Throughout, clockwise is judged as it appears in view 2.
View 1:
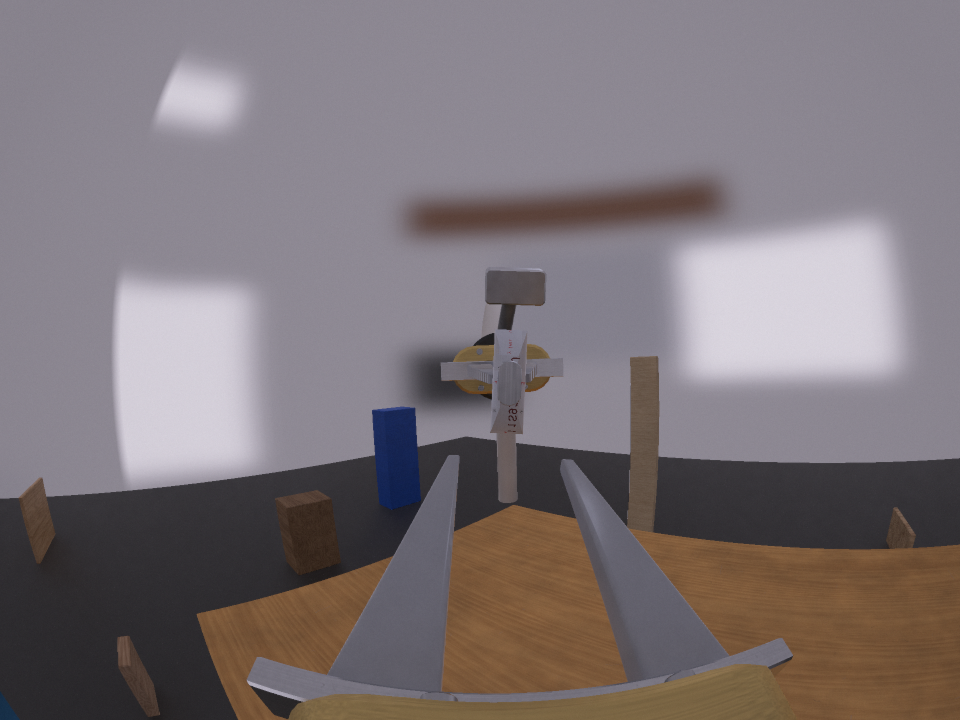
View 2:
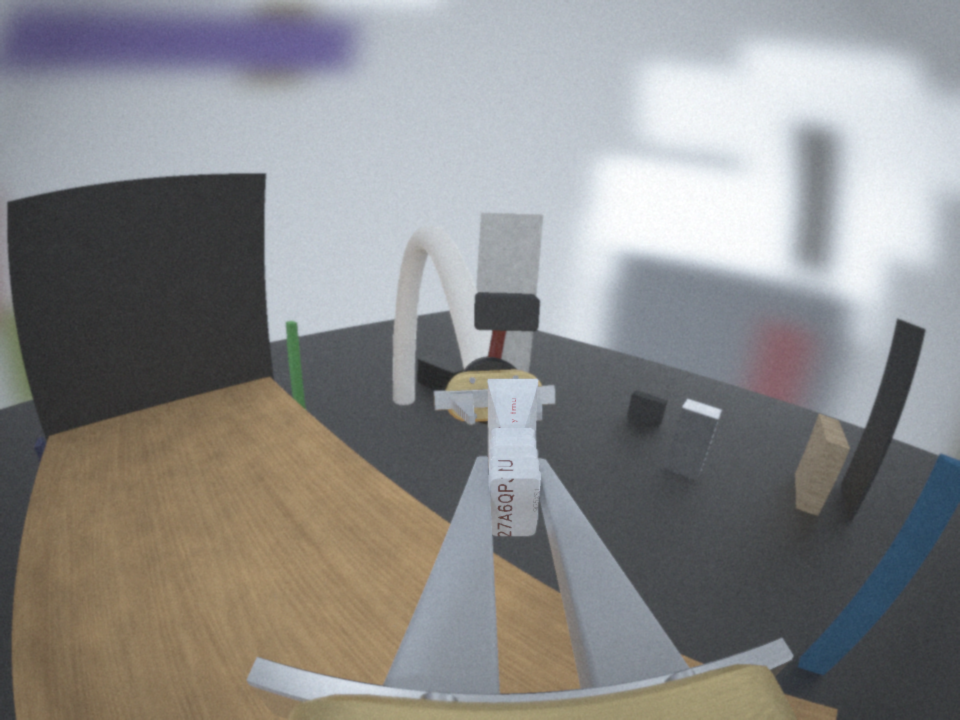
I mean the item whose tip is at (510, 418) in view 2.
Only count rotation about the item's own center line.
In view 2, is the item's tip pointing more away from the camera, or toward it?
away
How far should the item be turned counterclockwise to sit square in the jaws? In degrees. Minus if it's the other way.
-5
